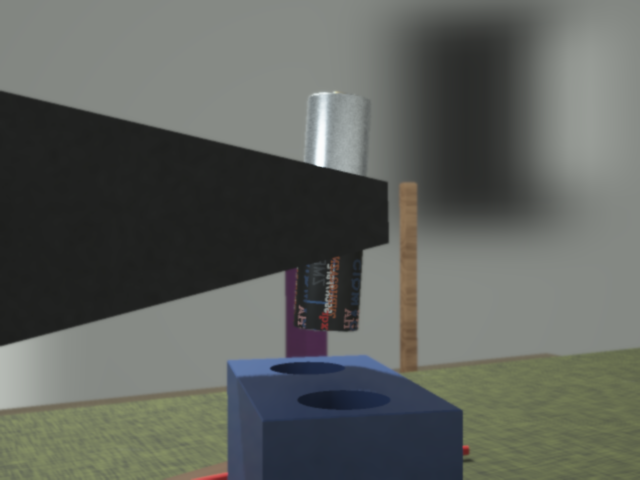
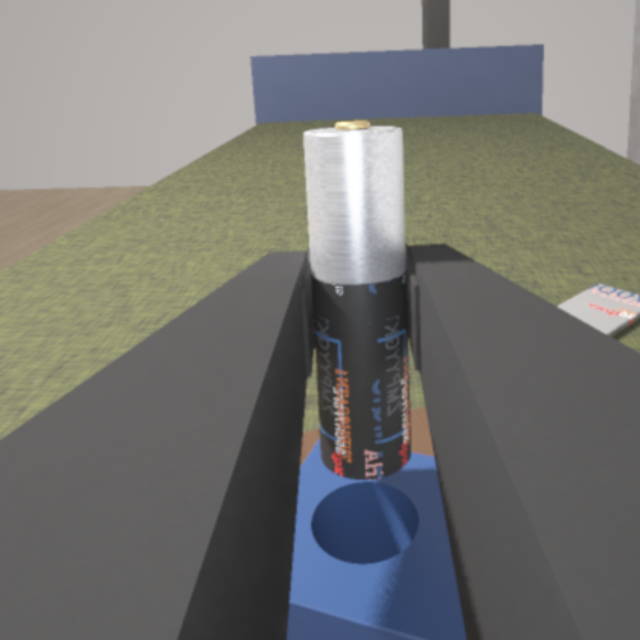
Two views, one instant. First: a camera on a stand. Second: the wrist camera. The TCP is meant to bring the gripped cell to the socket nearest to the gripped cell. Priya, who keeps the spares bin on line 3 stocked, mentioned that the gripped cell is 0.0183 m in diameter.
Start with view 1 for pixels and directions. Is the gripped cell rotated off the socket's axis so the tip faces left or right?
Left
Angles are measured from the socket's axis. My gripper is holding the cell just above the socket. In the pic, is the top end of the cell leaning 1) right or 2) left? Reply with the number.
1
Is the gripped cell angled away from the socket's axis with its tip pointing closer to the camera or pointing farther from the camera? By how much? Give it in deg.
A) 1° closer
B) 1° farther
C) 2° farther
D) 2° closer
D
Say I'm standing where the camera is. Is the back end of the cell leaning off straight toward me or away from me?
Away
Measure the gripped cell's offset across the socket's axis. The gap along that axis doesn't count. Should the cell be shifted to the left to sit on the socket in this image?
Yes
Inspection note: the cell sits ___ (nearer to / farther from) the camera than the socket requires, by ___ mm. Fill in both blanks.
Farther from, 2 mm
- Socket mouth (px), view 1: [307, 367]
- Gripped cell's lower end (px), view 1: [325, 328]
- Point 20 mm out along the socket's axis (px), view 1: [307, 296]
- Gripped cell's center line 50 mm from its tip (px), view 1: [336, 151]
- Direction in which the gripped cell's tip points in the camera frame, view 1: [-0.06, 1.00, -0.03]
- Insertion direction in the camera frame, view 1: [0.00, 1.00, 0.01]
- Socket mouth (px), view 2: [364, 519]
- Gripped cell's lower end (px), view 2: [366, 453]
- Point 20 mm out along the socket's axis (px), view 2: [360, 429]
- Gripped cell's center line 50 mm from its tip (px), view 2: [356, 208]
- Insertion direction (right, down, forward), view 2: [0.04, 0.97, 0.22]
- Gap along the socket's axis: 11 mm
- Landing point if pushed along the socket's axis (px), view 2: [368, 498]
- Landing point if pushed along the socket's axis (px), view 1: [325, 366]
